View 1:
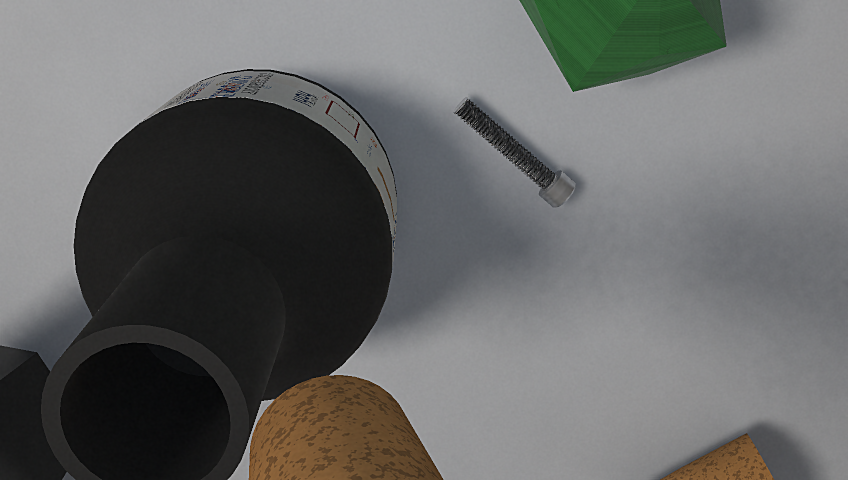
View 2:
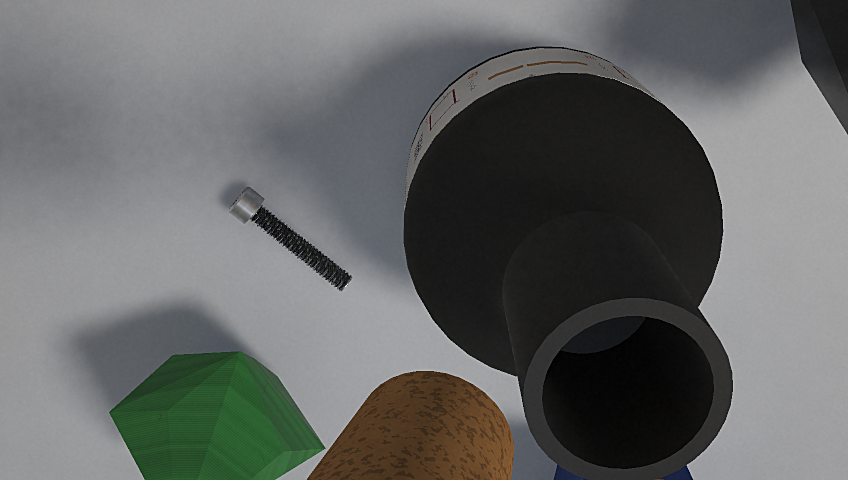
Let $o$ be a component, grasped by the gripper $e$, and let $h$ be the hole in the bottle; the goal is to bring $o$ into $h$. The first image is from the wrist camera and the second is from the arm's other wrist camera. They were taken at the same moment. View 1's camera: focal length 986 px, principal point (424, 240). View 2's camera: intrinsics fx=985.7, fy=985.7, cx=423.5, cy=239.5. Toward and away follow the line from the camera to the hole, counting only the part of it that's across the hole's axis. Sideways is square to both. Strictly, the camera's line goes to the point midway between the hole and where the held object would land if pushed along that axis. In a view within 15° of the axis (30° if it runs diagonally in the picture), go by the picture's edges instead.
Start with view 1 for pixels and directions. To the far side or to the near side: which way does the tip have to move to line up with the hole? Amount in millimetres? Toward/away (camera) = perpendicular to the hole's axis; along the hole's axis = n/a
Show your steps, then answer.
View 1: tip at (331, 448), hole at (145, 420)
View 2: tip at (433, 443), hole at (627, 394)
Let g be the gap along the axis, d the offset away from view 1's camera, and s the offset to the right in view 1
s ≈ 29.2 mm
In view 1 it looks -8.2 mm out along the axis: 0.54 g + 0.83 d - 0.13 s = -8.2
In view 2 it looks -3.3 mm out along the axis: 0.5 g - 0.62 d - 0.6 s = -3.3
Solving: g = 12.1 mm, d = -13.2 mm
Final answer: 13.2 mm to the far side
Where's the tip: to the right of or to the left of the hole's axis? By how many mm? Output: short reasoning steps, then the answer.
Tip at (331, 448), hole at (145, 420)
Gap along the axis ≈ 12.2 mm
Pushed straight in, it lands at (338, 410)
Its miss has a component of 178.0 px right
Scale that way ≈ 6.08 px/mm
Offset = 178.0 / 6.08 = 29.3 mm
Final answer: 29.3 mm right
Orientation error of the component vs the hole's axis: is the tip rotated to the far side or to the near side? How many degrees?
5 deg to the far side
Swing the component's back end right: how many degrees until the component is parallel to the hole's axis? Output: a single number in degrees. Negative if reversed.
-11
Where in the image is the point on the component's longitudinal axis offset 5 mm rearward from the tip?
(335, 465)
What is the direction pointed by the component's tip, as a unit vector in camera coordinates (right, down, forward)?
[-0.21, -0.31, 0.93]
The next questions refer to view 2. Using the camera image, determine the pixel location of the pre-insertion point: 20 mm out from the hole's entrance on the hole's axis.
(654, 460)
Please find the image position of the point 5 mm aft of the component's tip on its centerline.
(426, 461)
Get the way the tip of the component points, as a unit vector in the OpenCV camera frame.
[0.21, -0.33, 0.92]
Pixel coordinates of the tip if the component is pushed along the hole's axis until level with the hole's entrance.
(432, 404)
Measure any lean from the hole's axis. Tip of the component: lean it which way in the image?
Left
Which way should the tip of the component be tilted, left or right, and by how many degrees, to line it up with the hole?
Left, 12 degrees
